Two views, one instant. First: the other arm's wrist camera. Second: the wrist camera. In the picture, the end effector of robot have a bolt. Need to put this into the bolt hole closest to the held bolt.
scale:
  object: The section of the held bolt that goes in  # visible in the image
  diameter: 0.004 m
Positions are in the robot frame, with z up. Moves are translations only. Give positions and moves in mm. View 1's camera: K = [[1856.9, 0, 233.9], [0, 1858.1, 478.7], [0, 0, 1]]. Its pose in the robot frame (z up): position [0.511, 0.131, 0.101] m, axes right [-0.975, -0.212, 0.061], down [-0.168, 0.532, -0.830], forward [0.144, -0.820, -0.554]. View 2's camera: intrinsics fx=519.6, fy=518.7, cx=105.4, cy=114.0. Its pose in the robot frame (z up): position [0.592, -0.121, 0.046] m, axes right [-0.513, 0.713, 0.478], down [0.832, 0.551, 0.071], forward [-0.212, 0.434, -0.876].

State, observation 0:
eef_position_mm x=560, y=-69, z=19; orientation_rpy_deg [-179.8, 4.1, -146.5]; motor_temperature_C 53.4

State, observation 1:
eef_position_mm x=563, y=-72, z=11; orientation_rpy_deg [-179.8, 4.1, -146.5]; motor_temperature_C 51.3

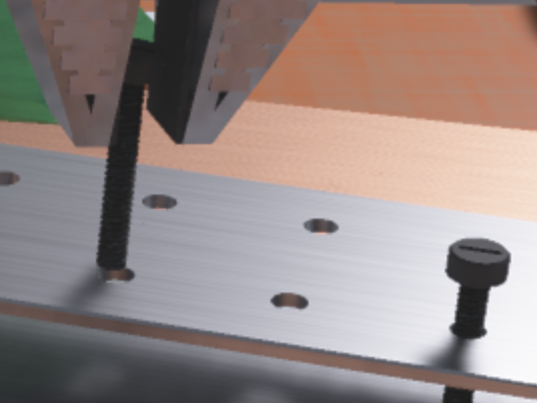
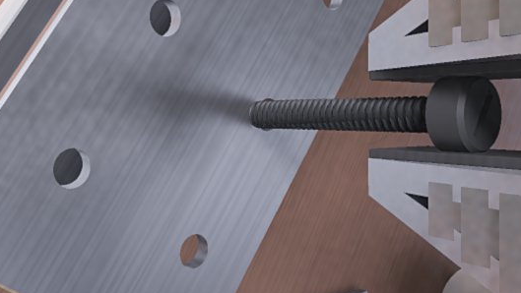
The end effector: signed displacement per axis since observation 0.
x=3, y=-3, z=-8
